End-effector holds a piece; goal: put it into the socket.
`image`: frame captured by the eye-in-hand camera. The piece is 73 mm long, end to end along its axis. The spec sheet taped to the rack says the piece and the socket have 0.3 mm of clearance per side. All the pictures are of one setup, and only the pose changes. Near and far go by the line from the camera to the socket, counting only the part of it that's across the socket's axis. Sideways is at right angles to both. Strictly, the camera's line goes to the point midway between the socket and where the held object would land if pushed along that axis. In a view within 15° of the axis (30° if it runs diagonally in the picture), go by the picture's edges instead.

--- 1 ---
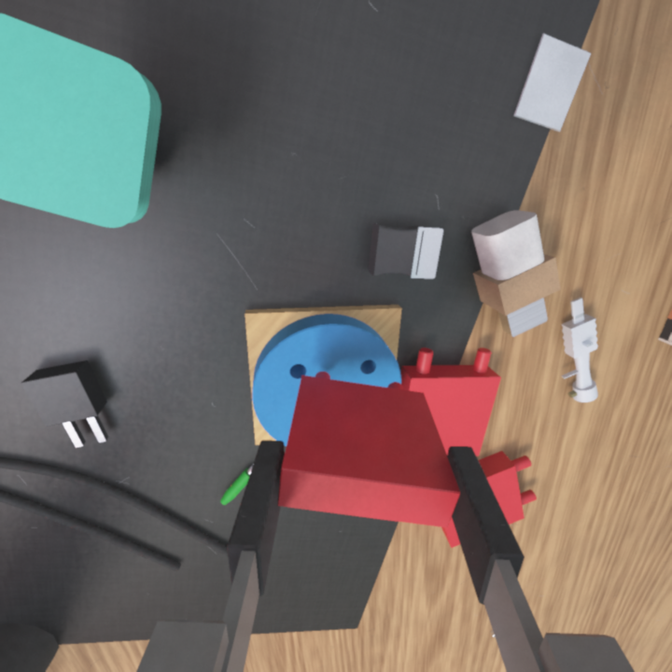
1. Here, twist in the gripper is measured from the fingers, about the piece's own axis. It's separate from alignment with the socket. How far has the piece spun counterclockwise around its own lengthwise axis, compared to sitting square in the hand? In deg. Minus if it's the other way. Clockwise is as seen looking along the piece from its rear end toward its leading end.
-8
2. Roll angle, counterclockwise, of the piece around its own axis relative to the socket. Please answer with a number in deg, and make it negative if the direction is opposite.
-8
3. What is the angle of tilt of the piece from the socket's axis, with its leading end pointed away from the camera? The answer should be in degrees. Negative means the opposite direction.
4
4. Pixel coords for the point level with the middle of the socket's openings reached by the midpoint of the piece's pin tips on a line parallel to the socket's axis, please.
[354, 373]

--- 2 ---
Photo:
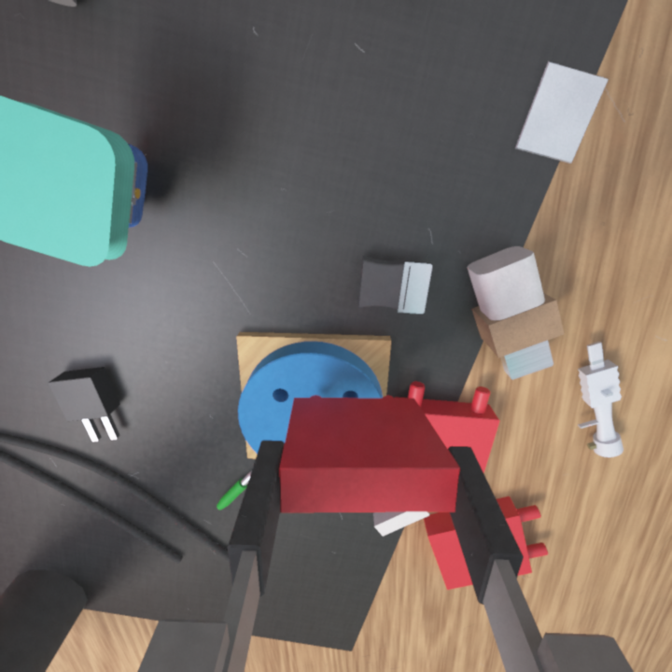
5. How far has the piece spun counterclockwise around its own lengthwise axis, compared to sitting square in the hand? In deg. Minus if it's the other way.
0
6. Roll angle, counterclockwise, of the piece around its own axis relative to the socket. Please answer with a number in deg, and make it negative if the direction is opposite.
0
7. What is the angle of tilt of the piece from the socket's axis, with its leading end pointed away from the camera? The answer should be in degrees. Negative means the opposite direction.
11
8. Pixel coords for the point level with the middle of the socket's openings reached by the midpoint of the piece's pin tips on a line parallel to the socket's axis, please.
[351, 396]

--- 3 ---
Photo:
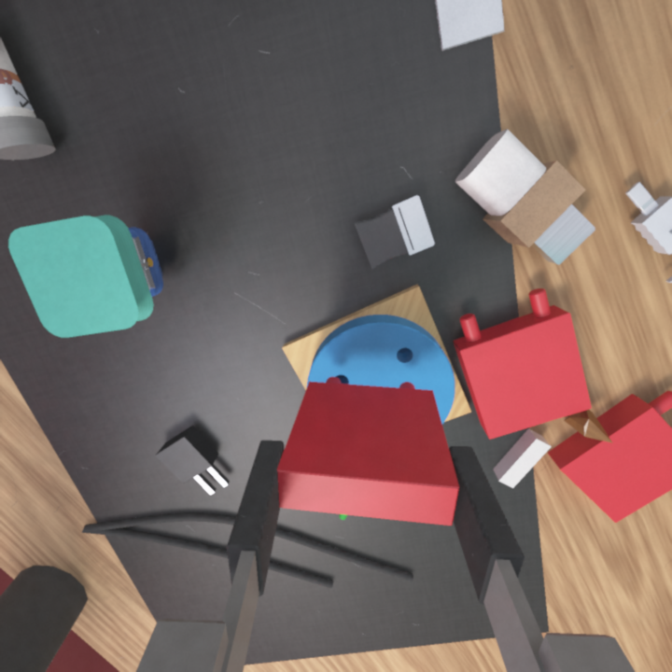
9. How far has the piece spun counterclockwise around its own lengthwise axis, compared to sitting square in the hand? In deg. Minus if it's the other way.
0
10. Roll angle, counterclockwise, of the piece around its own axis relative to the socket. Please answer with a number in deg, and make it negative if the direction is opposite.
-27
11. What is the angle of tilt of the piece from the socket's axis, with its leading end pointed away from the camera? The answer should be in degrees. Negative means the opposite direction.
-2
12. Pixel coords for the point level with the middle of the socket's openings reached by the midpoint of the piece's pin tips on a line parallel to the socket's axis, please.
[369, 375]

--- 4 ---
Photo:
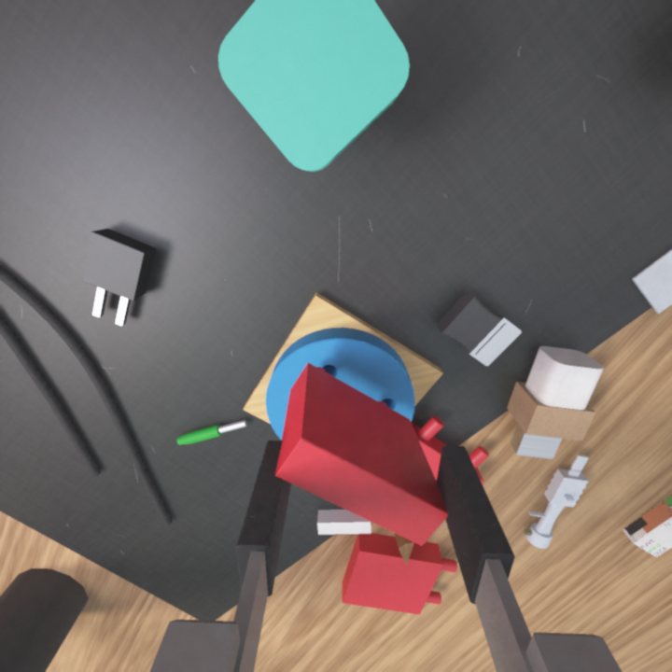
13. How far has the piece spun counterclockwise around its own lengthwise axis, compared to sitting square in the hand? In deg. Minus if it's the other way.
-31
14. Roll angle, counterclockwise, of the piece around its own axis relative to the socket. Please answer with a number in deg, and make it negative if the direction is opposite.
0
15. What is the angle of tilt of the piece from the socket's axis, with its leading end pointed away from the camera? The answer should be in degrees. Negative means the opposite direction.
4
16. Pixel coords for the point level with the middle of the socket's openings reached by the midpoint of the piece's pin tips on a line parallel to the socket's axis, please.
[348, 384]

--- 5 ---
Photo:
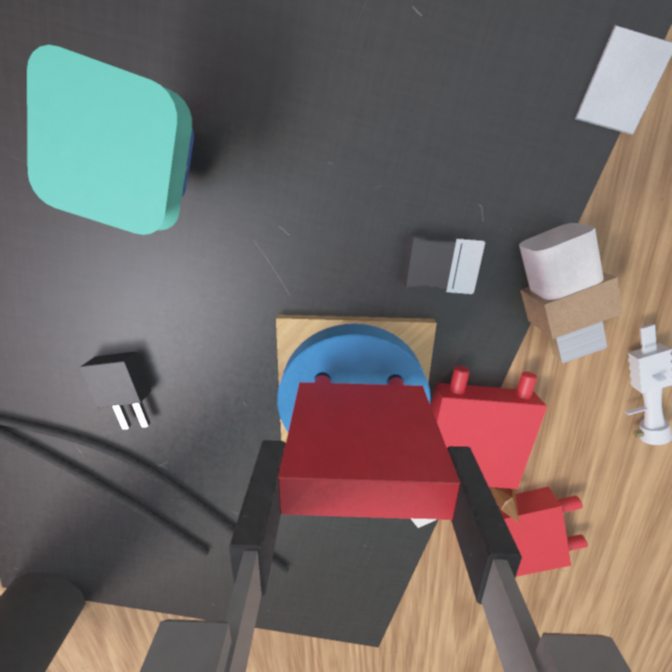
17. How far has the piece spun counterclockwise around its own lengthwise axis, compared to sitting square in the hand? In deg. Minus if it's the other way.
0
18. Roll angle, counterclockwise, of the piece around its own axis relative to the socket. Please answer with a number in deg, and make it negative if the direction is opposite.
0
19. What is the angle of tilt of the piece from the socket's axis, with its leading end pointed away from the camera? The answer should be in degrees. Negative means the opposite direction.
0
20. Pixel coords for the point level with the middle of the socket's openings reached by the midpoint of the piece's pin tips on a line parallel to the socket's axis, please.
[358, 380]

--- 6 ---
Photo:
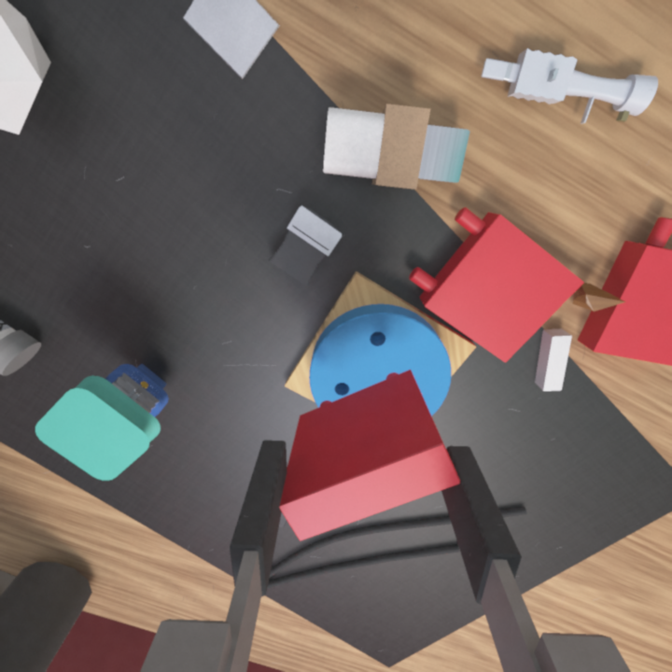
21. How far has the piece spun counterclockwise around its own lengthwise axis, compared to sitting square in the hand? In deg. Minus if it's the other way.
27
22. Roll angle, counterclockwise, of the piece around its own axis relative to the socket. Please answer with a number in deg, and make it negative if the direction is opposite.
-33
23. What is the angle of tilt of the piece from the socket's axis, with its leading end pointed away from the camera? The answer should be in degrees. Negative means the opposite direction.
6
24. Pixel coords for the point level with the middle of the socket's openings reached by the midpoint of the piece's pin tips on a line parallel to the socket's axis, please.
[358, 373]

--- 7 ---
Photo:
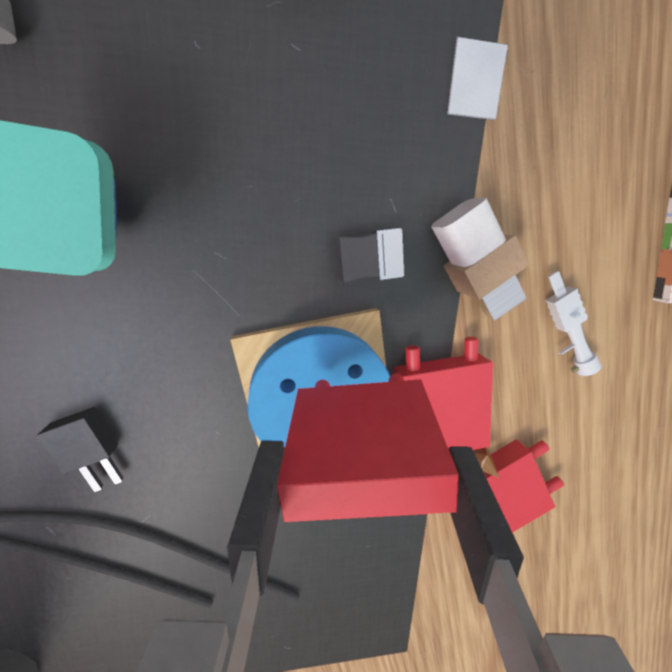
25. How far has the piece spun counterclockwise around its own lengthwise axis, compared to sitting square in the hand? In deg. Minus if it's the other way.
7
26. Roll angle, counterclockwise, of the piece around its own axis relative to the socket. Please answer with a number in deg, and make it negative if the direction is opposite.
-3
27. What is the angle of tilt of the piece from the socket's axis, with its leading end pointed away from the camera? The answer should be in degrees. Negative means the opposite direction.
-1
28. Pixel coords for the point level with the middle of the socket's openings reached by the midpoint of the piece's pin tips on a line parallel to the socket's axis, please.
[353, 371]

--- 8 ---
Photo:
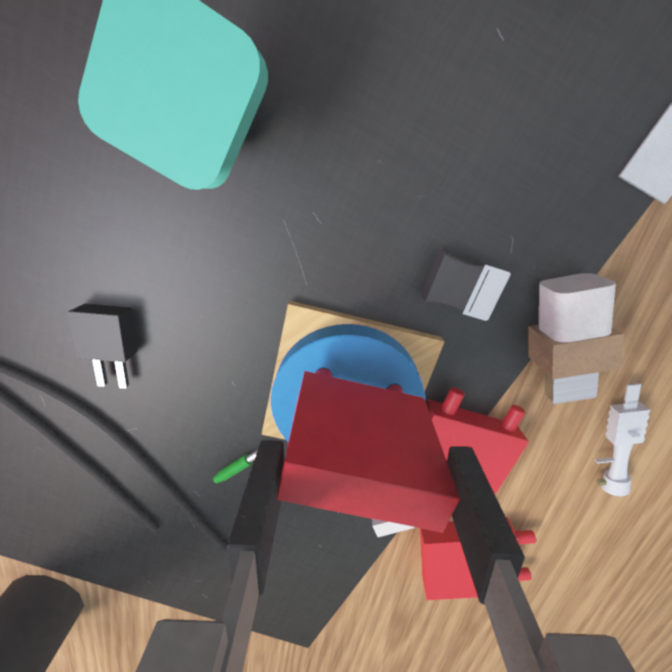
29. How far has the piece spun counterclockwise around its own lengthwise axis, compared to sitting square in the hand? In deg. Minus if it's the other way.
-13
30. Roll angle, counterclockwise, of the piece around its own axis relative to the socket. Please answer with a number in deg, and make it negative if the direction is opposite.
0
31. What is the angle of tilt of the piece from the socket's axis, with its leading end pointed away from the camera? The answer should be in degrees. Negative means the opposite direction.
0
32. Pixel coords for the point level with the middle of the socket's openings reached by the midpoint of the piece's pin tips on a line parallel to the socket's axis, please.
[359, 382]
